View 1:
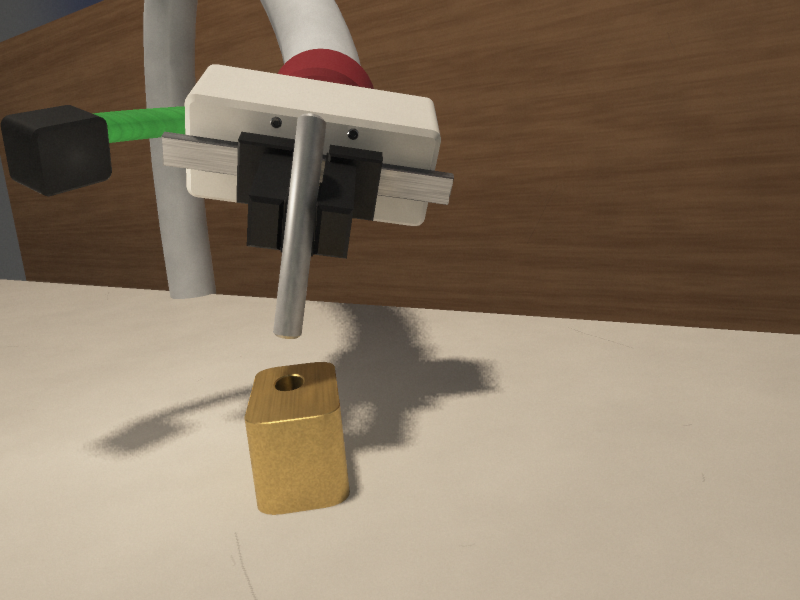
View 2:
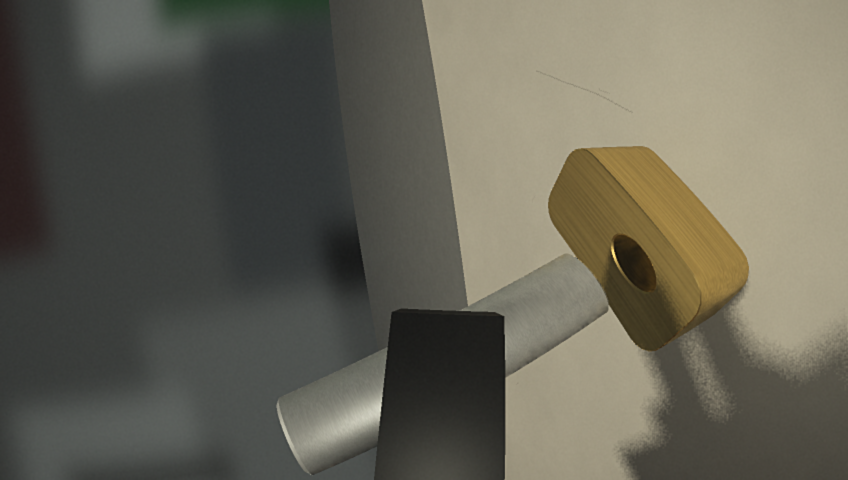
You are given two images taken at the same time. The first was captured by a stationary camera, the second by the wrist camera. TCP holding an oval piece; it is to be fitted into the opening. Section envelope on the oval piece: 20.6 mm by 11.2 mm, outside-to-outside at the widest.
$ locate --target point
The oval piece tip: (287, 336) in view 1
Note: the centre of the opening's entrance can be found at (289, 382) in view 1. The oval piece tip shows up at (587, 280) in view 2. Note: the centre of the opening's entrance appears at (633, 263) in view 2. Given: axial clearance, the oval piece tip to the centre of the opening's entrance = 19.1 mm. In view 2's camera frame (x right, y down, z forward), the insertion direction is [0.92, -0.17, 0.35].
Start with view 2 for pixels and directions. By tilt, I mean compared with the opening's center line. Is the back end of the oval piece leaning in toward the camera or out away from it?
away
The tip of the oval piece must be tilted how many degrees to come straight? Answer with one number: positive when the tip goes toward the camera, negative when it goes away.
-9°
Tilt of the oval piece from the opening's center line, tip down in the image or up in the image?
Up
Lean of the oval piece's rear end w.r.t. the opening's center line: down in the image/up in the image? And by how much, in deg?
Down, 12°
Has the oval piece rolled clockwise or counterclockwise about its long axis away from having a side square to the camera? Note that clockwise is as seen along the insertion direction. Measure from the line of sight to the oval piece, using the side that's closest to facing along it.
Counterclockwise
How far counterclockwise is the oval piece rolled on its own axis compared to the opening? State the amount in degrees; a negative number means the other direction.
-2
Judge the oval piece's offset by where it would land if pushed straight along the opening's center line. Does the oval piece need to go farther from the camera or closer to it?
Closer to the camera, by 1.3 mm.
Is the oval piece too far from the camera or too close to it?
Too far from the camera, by 1.3 mm.
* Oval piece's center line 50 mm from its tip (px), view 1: (301, 210)
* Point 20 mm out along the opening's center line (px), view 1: (283, 334)
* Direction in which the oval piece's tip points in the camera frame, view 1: [-0.12, 0.99, 0.06]
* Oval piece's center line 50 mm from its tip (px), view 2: (427, 373)
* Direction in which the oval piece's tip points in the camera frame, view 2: [0.88, -0.41, 0.24]
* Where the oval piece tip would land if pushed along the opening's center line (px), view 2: (630, 266)
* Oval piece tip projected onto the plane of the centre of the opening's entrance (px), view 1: (292, 381)
